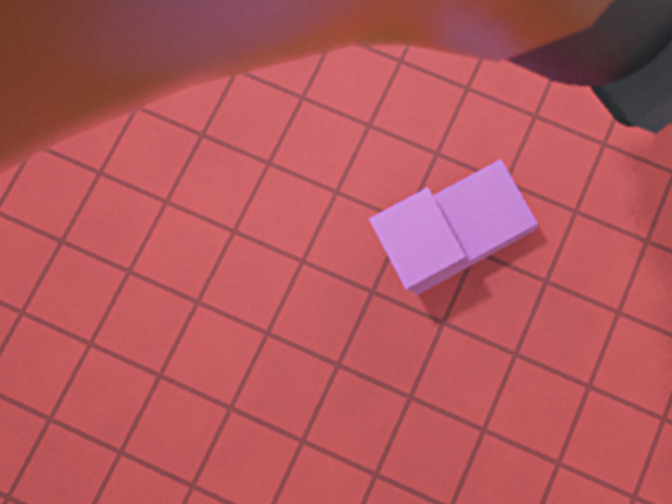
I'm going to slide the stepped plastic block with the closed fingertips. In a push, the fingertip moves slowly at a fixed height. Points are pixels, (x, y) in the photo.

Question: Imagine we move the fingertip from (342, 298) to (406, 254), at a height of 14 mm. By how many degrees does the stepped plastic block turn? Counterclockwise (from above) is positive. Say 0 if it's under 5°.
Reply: 0

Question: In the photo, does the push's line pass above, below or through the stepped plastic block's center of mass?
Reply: Through it

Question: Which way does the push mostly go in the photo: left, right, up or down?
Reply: right
